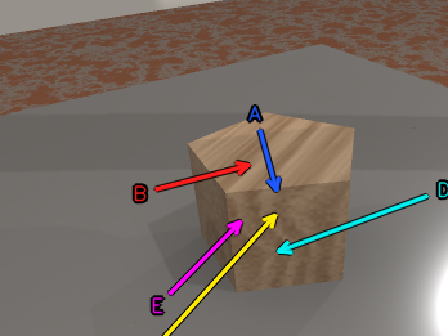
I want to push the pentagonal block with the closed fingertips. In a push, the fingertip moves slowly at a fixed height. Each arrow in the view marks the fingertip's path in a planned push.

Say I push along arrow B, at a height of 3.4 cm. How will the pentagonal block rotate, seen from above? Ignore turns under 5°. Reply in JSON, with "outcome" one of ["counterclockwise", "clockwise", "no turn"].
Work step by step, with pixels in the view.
The push goes from [156, 189] to [248, 165].
In the view, it goes mostly right.
The center of mass is at [277, 197]. Projected to the push's height, it's at [277, 170].
The push's line passes above the center of mass.
Pushing right, above the center of mass, turns it clockwise.
Answer: {"outcome": "clockwise"}
